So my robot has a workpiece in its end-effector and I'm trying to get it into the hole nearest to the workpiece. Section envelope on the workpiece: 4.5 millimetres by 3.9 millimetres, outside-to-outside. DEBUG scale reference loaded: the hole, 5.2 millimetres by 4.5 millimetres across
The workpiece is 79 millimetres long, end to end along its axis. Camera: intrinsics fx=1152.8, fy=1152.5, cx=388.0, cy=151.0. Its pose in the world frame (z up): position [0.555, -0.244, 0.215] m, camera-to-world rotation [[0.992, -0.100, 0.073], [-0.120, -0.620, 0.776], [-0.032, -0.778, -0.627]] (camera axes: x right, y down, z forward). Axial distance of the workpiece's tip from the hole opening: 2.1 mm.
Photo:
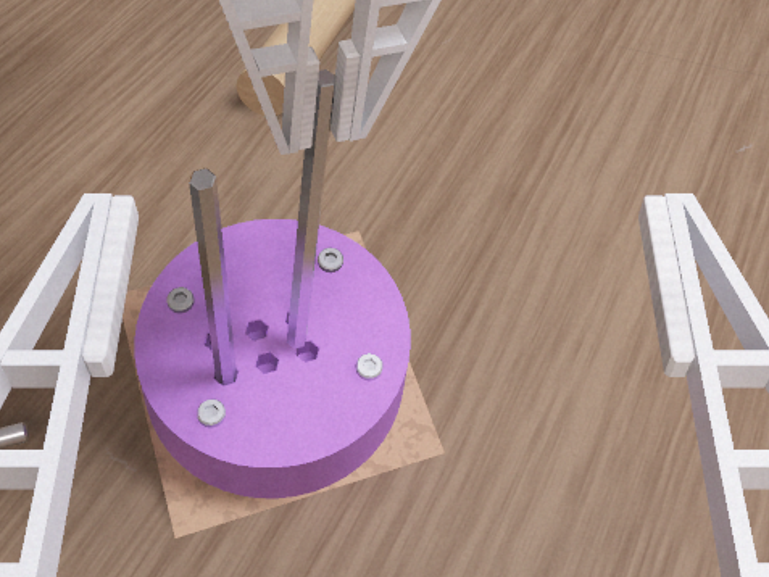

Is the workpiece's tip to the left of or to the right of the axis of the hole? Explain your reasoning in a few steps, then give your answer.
Leading end at [296, 341], hole at [307, 351]
Gap along the axis ≈ 2.1 mm
Pushed straight in, it lands at [296, 345]
Its miss has a component of 11.0 px left
Scale that way ≈ 4.61 px/mm
Offset = 11.0 / 4.61 = 2.4 mm
So: left
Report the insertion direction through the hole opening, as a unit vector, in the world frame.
[-0.06, 0.27, -0.96]
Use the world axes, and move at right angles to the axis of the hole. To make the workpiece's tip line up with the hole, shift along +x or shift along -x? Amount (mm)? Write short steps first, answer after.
Move right ≈ 2.4 mm, along [0.99, -0.06, -0.08]
Move to the far side ≈ -1.4 mm, along [0.08, 0.96, 0.27]
x: 2.4 × 0.99 + -1.4 × 0.08 = 2.3 mm
So: +x, 2.3 mm
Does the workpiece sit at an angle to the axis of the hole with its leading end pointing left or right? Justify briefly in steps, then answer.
Leading end at [296, 341]
50 mm back along its center line: [311, 191]
If it were straight, that would be at [295, 216]
The difference has a component of 16.1 px right
At about 5.48 px/mm, that's 16.1 / 5.48 = 2.9 mm
Its tail end leans asin(2.9 / 50) = 3° that way, so its leading end points left
So: left
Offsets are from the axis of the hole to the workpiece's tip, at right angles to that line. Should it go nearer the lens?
Yes
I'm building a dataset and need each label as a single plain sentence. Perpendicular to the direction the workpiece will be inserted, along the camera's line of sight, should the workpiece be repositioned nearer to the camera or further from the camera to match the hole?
It should be repositioned nearer to the camera.
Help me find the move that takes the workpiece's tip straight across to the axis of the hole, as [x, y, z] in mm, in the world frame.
[2.3, -1.5, -0.6]
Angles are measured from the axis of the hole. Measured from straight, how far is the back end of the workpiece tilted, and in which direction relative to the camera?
7°, away from the camera
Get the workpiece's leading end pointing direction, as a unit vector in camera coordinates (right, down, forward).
[-0.12, 0.67, 0.73]
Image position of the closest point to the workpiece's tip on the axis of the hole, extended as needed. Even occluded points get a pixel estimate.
[307, 346]
